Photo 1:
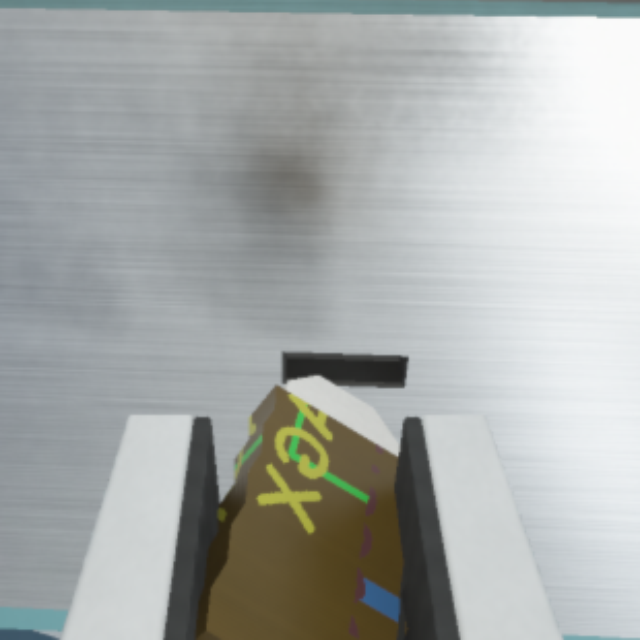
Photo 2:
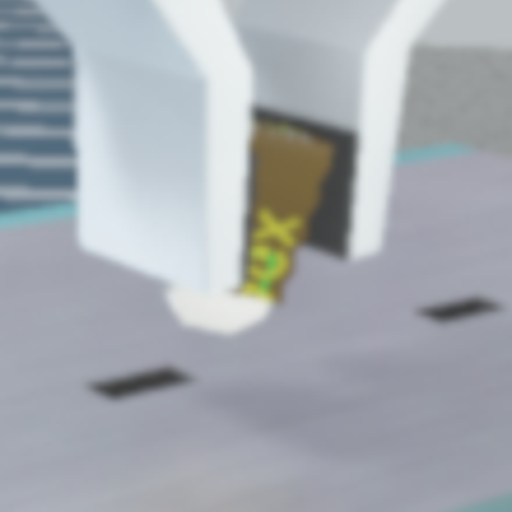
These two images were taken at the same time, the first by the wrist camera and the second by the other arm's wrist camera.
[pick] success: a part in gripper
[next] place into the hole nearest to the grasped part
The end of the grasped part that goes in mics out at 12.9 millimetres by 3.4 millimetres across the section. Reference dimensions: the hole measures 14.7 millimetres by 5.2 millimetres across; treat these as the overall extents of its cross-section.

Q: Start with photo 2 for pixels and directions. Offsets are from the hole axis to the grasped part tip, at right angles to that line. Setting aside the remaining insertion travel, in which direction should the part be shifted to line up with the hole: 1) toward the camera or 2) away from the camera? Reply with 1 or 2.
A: 2
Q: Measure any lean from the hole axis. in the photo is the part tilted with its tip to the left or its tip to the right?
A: left
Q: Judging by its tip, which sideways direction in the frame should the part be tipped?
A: Right
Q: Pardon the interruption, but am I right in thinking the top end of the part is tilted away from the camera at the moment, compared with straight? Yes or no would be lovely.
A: Yes
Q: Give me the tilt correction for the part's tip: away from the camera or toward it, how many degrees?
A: Away from the camera, 4°
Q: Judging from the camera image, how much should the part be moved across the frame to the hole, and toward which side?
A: 8 mm toward the left
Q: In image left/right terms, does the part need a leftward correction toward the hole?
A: Yes
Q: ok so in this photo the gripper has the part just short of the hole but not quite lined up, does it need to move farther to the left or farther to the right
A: farther to the left
